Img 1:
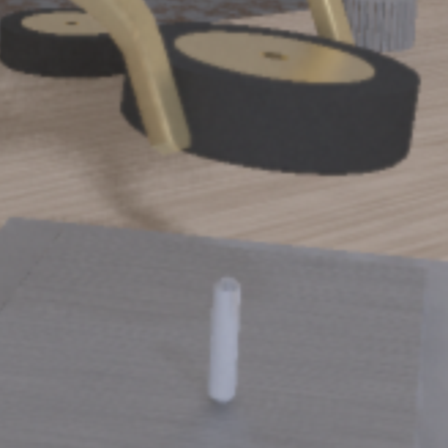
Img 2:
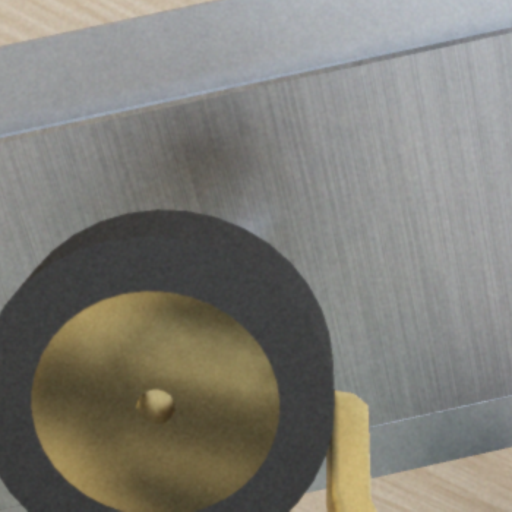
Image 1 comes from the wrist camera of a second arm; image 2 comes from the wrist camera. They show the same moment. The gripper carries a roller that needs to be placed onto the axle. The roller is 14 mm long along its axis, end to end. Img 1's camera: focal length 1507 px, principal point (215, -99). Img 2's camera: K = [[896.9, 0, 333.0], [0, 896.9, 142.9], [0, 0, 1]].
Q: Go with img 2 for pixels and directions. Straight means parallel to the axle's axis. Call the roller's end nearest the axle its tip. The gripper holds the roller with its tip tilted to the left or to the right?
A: The tip is tilted to the right.
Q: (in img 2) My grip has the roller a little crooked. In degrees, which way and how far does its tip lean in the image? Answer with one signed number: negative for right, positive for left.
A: -3.9°
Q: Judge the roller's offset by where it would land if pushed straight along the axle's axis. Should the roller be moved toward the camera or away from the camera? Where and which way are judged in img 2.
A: away from the camera
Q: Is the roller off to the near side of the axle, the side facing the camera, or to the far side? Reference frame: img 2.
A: near
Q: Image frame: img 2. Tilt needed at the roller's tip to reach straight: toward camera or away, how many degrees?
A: Toward, 3.9°
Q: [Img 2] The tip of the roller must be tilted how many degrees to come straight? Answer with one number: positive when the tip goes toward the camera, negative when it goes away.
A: +3.9°
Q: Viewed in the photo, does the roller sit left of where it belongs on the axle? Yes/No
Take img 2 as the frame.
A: Yes
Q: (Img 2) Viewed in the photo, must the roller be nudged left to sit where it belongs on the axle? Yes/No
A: No
